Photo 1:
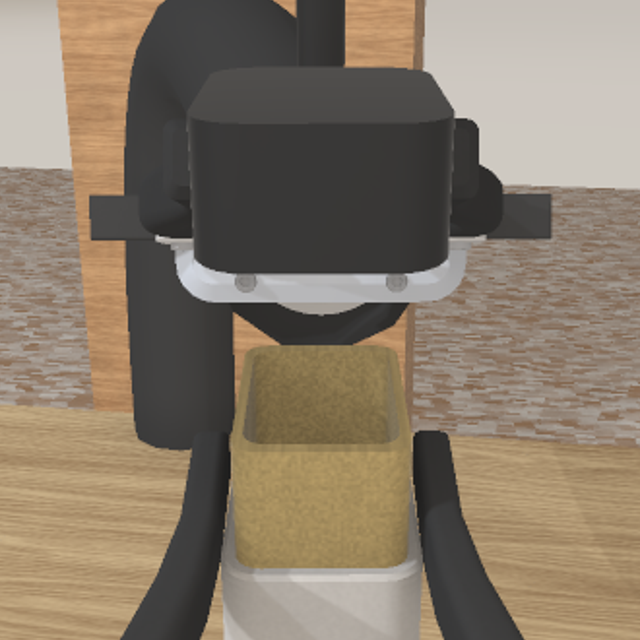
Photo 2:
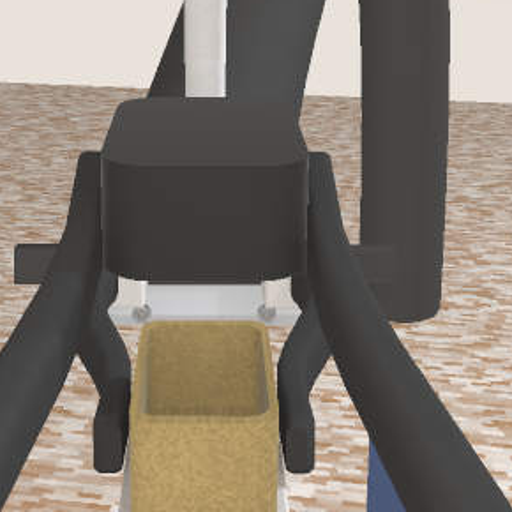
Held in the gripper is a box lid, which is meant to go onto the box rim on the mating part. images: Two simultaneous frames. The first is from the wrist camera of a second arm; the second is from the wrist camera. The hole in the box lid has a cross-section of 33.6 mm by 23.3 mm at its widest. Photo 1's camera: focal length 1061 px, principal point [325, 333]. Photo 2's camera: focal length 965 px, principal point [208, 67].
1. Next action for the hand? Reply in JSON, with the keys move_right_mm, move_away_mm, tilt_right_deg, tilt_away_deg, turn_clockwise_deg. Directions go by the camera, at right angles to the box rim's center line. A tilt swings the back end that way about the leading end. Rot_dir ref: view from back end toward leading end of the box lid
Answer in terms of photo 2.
{"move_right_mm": 0.0, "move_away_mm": 0.1, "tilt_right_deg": 0, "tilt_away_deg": 0, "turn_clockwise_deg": 0}
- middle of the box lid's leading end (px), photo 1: [321, 223]
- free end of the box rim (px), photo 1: [321, 393]
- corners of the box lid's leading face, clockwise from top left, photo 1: [219, 184], [422, 184], [455, 275], [187, 275]
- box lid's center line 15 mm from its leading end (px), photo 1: [320, 99]
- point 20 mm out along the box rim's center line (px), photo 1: [320, 246]
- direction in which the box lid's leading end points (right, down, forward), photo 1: [0.00, 0.93, 0.38]
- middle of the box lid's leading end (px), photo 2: [204, 229]
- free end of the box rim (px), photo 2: [204, 366]
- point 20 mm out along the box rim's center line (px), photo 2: [204, 246]
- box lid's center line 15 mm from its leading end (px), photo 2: [204, 133]
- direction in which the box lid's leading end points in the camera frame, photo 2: [0.00, 0.98, 0.20]
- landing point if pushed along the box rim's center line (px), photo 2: [204, 366]
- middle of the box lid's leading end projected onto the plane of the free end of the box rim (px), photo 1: [321, 392]
